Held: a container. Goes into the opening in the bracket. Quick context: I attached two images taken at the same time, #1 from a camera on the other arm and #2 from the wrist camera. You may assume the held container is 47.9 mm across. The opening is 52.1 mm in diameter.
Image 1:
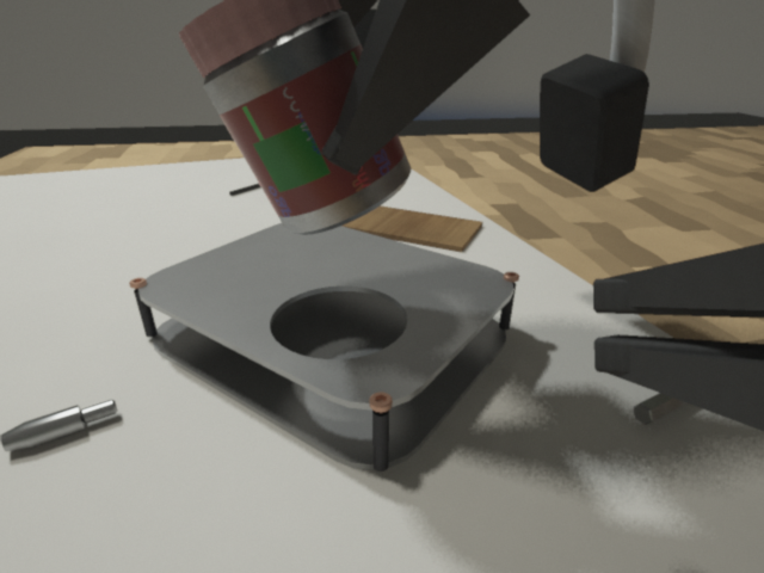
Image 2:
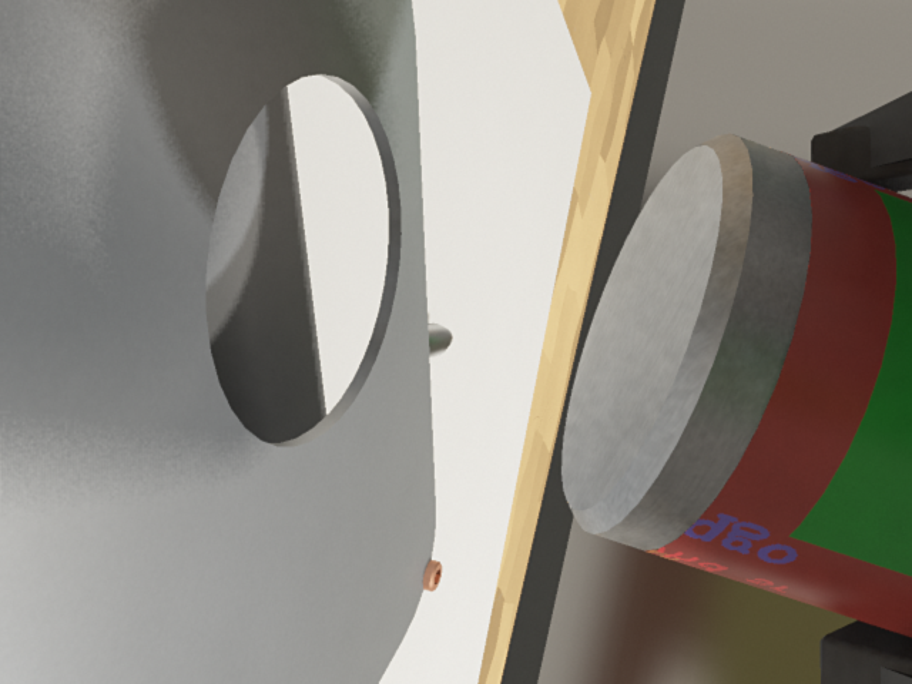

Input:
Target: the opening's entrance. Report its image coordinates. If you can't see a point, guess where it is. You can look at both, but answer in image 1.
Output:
(339,318)
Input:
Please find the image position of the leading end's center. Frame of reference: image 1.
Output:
(349,200)
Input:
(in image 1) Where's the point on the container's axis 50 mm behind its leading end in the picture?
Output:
(277,53)
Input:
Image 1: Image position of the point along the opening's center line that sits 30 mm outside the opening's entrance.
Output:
(335,245)
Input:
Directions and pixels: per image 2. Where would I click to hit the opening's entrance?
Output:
(323,267)
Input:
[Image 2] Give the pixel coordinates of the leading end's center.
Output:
(629,328)
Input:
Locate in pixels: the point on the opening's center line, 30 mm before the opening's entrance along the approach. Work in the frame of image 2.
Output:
(524,296)
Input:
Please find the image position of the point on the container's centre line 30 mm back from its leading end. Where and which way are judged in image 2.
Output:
(865,408)
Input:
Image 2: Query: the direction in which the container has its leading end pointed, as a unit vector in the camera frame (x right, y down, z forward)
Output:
[-0.95, -0.32, -0.06]
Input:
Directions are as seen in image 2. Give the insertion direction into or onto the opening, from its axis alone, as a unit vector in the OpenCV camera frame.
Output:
[-0.93, -0.16, 0.32]
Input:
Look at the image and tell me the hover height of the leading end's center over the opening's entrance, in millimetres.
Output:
44.9 mm
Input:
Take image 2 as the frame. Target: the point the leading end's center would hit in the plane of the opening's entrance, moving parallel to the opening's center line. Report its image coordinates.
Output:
(297,276)
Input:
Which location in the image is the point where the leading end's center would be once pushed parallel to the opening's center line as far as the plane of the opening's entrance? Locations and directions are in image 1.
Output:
(352,311)
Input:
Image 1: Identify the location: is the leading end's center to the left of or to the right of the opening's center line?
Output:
Right
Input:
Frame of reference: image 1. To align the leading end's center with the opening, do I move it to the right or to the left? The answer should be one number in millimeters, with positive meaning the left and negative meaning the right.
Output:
5.3
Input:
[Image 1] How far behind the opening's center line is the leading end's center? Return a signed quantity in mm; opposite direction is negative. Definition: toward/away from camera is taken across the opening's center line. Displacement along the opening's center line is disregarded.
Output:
4.2
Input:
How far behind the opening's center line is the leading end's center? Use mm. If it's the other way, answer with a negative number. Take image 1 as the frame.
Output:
4.2
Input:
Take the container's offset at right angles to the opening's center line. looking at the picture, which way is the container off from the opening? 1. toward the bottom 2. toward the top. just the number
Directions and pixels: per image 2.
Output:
1
